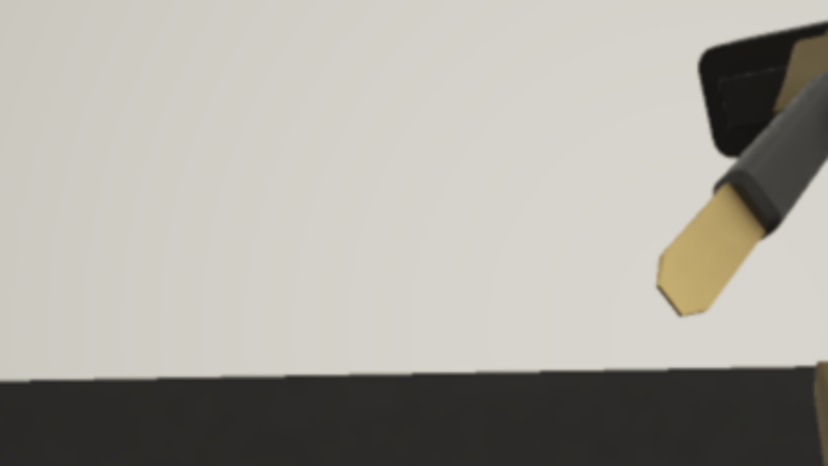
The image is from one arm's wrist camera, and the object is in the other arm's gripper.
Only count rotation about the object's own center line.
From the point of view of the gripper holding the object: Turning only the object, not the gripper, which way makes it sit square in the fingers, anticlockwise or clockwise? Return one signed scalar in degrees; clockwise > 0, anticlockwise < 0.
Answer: -24
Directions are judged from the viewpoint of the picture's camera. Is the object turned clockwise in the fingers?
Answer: No
